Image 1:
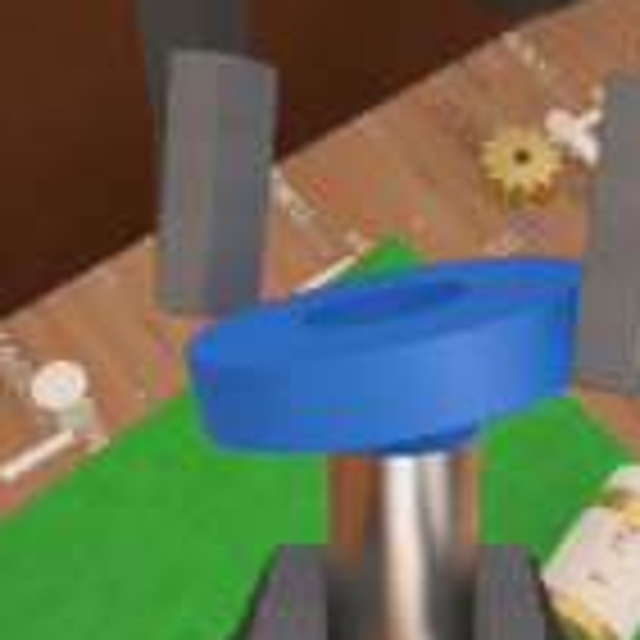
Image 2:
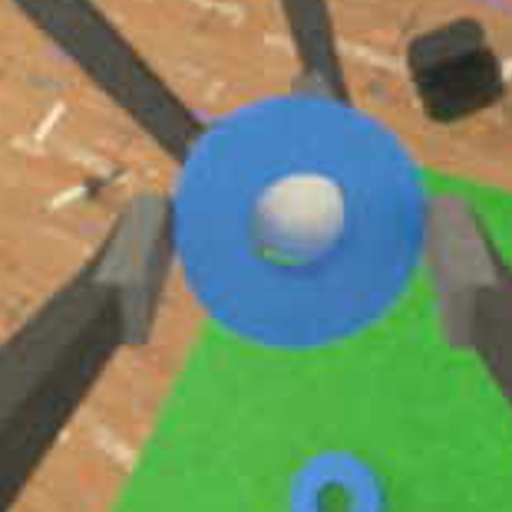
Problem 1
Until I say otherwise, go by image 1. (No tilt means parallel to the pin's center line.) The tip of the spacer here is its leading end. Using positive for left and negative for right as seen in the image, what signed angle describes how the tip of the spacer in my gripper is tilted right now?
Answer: -11°
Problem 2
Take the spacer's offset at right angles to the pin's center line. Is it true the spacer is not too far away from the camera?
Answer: Yes
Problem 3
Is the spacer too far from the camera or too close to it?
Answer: Too close to the camera, by 1.9 mm.
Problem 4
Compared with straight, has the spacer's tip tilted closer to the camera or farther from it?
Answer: Closer to the camera.
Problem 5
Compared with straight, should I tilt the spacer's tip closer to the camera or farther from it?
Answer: Farther from the camera.
